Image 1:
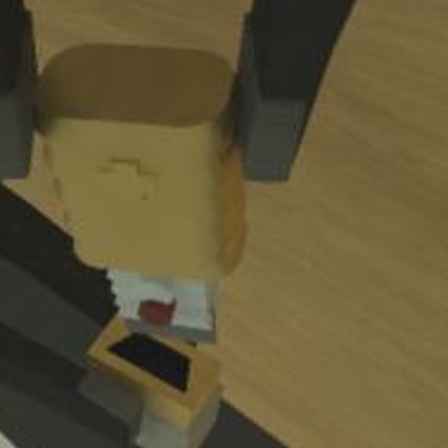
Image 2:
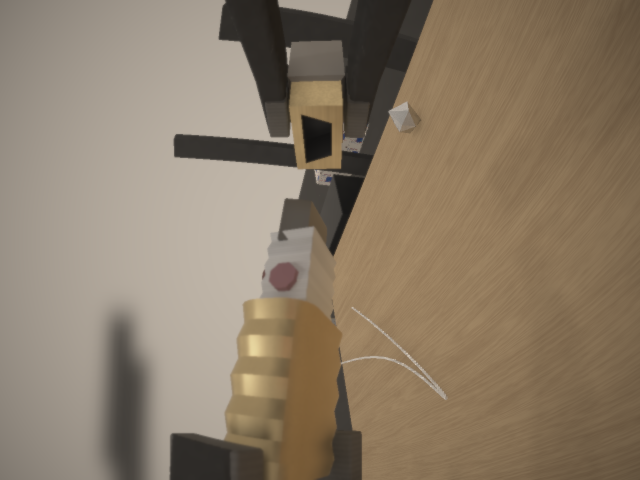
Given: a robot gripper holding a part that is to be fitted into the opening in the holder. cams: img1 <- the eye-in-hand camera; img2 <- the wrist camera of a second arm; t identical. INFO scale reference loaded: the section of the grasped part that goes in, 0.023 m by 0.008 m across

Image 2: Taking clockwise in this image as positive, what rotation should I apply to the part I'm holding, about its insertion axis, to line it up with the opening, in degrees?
+18.0°
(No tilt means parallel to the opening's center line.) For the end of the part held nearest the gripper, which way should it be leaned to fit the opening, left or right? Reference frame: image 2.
right
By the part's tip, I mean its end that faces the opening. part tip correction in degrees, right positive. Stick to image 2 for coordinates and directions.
-4.8
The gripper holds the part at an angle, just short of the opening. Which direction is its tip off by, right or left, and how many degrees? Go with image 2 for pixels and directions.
Right, 4.8 degrees
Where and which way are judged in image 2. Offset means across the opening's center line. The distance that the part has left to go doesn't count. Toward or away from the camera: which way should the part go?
Toward the camera
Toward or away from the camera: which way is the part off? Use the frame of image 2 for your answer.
Away from the camera
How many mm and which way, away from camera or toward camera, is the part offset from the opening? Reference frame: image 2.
7 mm away from the camera.
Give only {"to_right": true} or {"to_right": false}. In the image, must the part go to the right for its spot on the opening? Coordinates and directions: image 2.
{"to_right": true}
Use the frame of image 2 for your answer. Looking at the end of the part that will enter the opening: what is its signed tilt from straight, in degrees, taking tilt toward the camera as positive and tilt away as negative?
-6.3°
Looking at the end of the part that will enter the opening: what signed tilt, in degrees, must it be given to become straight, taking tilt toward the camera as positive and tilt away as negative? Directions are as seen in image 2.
6.3°
